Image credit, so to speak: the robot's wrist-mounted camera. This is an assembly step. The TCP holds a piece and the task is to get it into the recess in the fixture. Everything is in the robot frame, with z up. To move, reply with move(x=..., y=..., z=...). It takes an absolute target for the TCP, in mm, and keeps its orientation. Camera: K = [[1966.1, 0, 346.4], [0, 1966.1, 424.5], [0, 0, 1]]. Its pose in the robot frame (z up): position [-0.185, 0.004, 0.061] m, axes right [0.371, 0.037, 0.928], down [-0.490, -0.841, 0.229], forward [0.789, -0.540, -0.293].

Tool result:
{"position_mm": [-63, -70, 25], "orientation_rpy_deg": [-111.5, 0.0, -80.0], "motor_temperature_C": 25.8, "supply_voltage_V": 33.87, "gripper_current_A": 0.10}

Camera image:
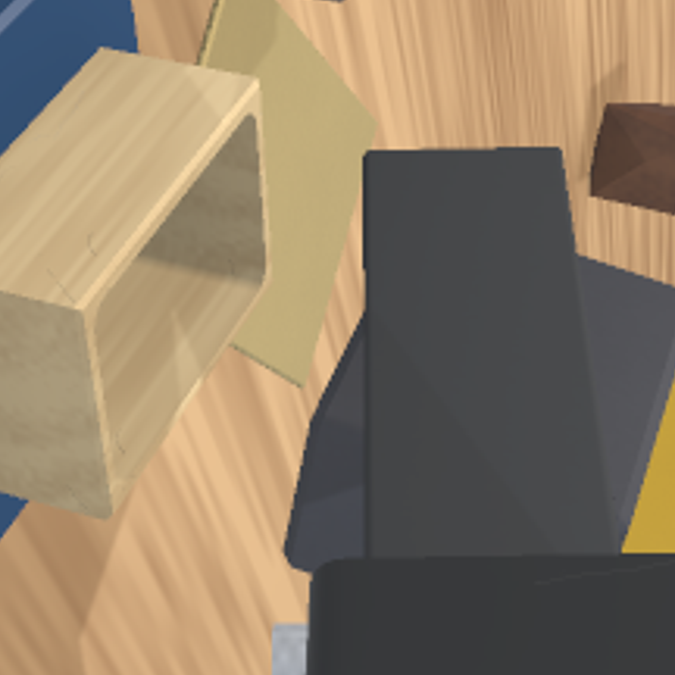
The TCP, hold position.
move(x=-63, y=-70, z=25)
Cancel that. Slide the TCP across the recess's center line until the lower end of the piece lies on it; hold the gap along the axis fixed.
move(x=-60, y=-68, z=25)
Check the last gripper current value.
0.10 A
